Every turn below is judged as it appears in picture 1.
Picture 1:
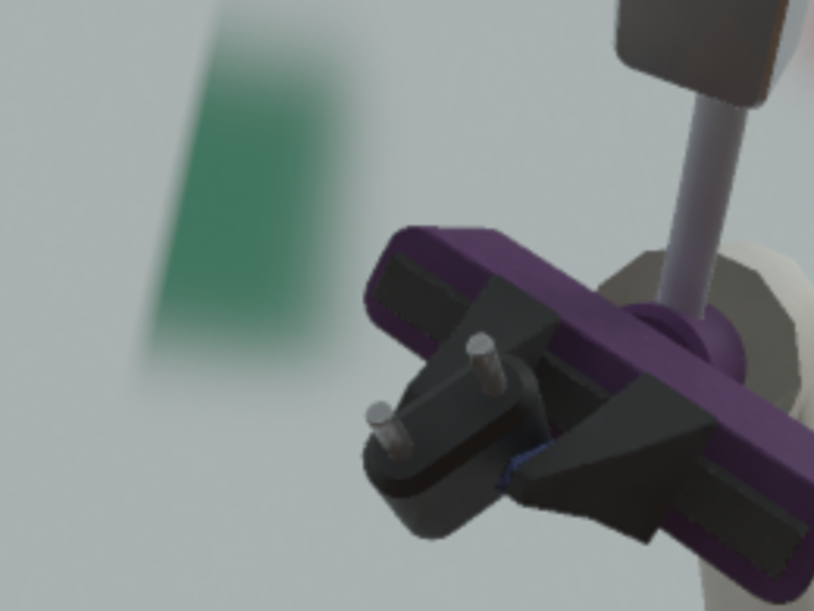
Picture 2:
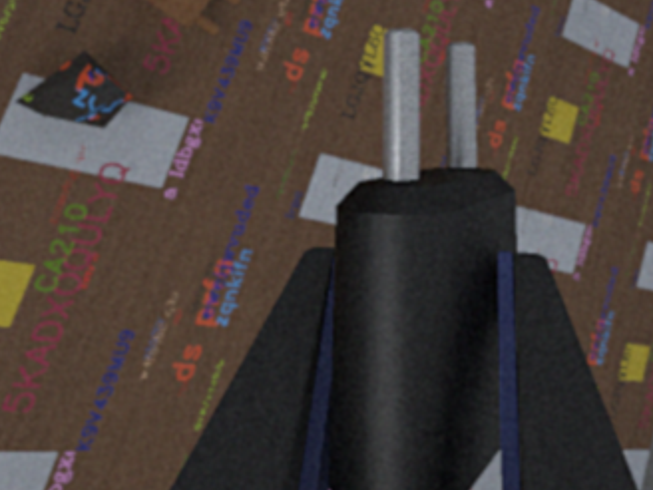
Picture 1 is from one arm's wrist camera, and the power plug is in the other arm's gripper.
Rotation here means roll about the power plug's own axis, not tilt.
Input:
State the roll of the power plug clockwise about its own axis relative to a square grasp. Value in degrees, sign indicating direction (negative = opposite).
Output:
18
